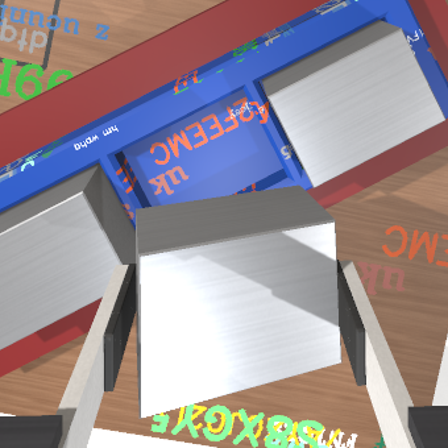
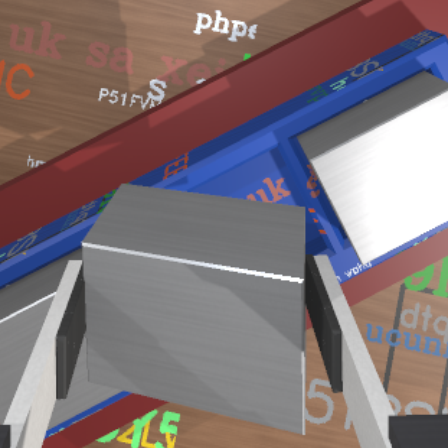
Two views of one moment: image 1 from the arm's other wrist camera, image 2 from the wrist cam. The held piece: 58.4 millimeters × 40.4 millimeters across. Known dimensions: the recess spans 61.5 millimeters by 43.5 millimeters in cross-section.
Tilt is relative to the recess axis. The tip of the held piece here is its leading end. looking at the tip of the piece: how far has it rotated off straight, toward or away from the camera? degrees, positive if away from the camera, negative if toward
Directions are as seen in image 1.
+8°

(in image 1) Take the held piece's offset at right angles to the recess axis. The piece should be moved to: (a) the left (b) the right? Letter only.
a

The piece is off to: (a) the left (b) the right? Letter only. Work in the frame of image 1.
b

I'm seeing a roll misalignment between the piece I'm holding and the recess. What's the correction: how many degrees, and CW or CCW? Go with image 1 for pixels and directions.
26° CCW

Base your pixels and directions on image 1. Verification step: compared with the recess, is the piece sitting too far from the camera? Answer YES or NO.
YES

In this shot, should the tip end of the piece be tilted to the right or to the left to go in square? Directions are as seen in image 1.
It should be tilted to the right.
